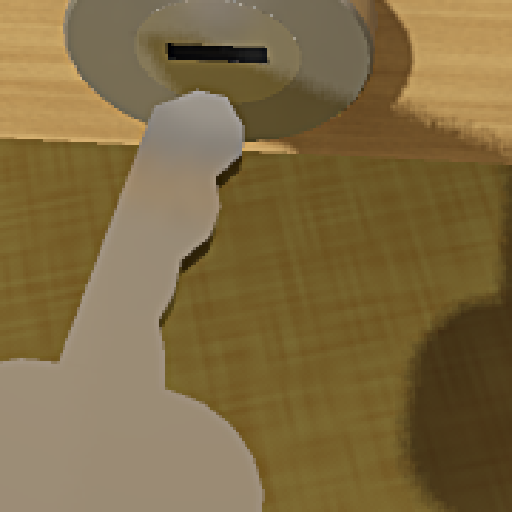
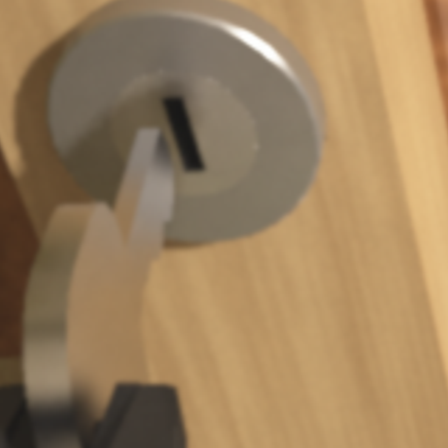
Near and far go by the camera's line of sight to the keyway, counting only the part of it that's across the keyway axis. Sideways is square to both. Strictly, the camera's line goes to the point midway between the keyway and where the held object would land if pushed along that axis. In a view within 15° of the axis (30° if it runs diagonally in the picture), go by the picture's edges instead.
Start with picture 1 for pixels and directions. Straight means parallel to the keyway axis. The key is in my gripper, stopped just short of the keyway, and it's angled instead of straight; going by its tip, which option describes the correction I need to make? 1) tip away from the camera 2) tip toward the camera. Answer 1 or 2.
2

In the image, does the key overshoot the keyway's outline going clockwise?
Yes.

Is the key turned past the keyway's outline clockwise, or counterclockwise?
clockwise

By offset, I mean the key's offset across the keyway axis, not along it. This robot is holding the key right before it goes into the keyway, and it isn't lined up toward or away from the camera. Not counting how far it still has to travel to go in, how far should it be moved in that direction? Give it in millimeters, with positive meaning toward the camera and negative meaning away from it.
+1.6 mm

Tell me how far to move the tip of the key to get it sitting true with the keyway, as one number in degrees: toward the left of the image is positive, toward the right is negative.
8°

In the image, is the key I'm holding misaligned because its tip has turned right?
Yes
